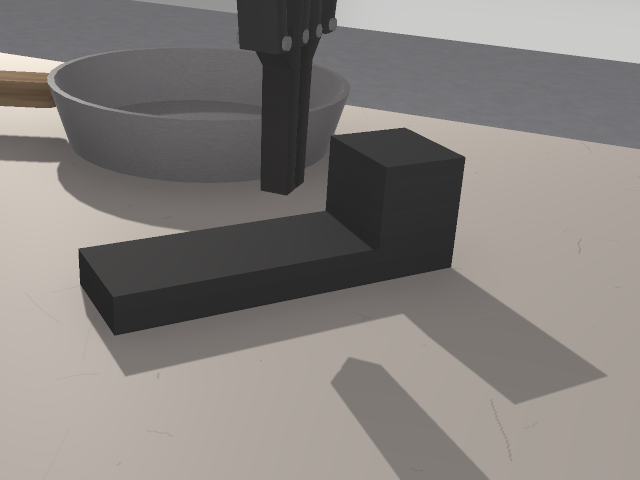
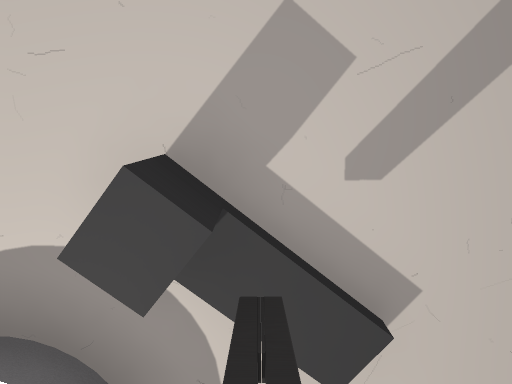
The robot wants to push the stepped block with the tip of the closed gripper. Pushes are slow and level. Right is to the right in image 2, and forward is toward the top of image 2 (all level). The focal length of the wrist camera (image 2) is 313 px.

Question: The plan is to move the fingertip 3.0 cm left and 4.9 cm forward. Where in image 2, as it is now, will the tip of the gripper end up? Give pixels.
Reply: (178, 184)

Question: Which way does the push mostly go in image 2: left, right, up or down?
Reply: up

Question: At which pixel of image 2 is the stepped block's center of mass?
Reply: (220, 262)

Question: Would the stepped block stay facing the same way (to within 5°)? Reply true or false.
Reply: false
